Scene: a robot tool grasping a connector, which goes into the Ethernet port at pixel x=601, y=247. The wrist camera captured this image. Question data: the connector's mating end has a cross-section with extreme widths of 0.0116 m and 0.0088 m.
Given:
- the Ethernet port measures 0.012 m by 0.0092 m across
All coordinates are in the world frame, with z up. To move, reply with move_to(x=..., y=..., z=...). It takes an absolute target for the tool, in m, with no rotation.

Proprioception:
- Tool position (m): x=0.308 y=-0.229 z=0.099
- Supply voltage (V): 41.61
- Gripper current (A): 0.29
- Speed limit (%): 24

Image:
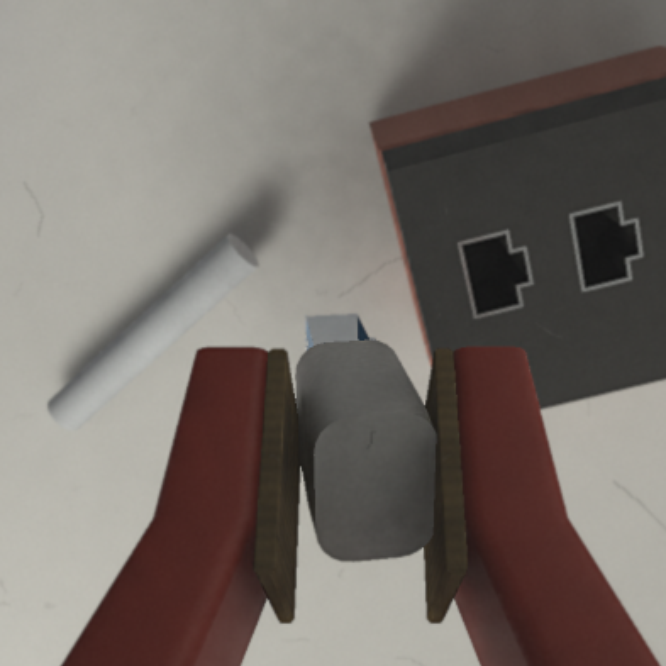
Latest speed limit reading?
24%
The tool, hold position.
move_to(x=0.308, y=-0.229, z=0.099)
